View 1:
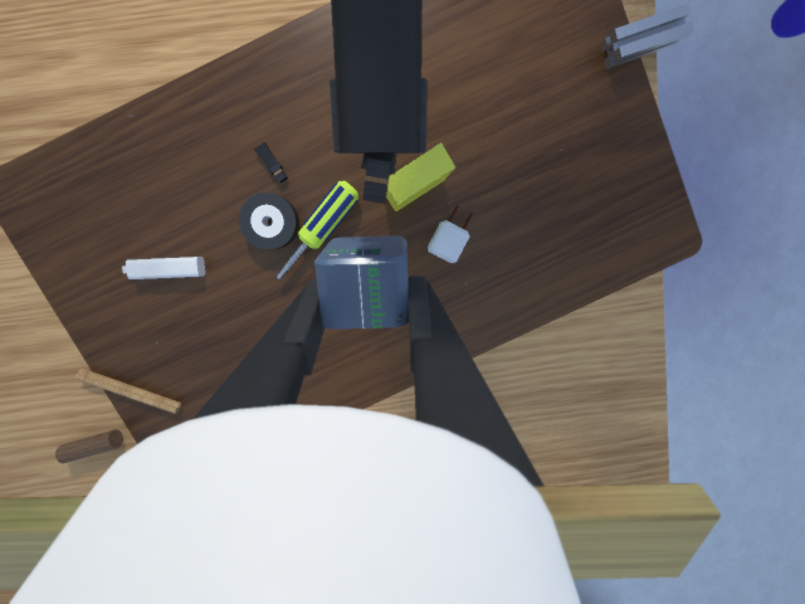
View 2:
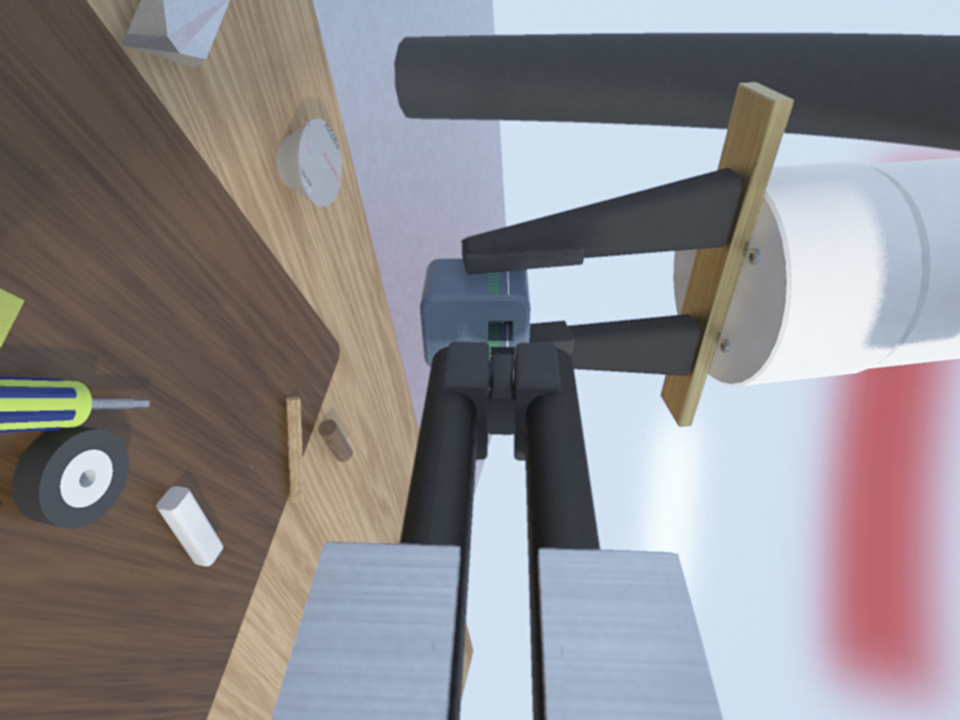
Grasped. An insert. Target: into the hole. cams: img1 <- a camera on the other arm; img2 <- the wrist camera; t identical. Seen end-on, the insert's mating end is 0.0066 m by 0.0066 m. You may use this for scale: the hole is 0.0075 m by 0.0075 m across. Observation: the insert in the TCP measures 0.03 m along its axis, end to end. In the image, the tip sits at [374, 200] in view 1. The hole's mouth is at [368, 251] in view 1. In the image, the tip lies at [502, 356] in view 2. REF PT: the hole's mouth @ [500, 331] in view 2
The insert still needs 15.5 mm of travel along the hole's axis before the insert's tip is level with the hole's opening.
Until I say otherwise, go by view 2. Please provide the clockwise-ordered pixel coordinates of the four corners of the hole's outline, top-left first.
[487, 321], [513, 321], [512, 341], [487, 341]
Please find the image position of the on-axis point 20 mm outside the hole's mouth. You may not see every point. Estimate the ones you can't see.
[500, 375]
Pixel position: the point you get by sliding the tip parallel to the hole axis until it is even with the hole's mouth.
[502, 323]
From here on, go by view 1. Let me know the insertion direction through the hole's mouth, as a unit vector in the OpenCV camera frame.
[0.03, 0.93, 0.37]
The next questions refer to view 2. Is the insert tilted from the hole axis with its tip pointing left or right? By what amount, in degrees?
Right, 1.0°
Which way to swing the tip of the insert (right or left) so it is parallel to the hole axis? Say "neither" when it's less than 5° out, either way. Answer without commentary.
neither
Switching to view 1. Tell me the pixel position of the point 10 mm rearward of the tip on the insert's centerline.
[379, 165]
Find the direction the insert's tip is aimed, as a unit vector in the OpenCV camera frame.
[-0.16, 0.92, 0.35]
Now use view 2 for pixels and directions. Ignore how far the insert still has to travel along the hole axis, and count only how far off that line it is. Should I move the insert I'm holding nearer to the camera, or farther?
I should move it farther.
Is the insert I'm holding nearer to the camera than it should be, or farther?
It's nearer than it should be.
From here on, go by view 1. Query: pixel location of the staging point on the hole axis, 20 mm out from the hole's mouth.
[364, 185]
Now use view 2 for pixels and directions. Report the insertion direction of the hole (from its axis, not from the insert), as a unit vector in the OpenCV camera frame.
[0.02, -0.63, 0.78]
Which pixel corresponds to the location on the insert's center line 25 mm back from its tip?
[501, 405]
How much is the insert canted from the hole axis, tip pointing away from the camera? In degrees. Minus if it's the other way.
11.1
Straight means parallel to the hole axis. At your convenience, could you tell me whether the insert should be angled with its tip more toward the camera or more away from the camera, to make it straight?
Toward
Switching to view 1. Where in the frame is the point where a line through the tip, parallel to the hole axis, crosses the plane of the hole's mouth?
[377, 251]
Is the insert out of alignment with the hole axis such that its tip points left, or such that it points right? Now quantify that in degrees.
Left, 11.1°
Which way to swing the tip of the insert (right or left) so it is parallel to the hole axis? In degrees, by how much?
Right, 11.1°
